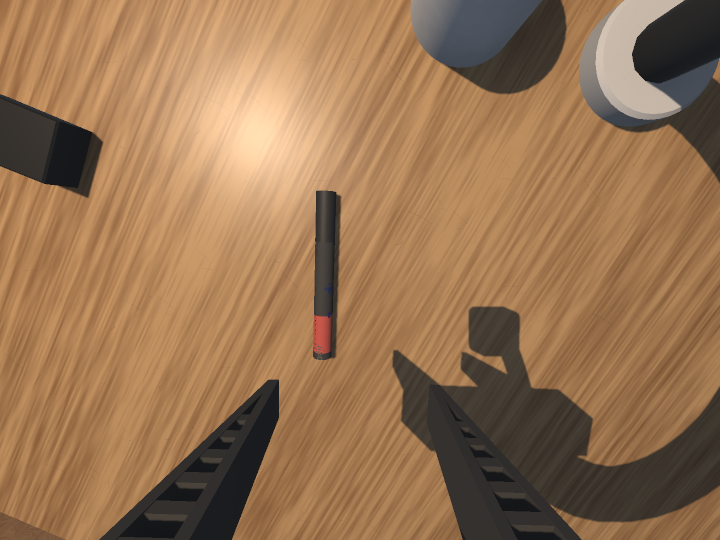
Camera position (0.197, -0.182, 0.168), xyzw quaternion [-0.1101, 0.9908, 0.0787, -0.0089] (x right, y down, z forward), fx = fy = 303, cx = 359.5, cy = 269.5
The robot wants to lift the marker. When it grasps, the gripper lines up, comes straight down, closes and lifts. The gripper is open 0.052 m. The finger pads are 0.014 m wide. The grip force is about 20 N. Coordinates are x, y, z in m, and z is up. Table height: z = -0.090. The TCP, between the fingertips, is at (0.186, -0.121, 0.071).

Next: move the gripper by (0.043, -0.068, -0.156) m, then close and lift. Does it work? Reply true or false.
true

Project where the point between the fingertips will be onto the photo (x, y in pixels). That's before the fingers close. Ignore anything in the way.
(324, 204)

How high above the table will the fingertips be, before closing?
0.005 m

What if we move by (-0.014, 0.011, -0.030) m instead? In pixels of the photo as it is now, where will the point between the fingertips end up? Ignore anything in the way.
(380, 391)

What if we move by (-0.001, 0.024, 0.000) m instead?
(341, 461)

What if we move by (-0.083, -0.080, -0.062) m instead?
(546, 224)
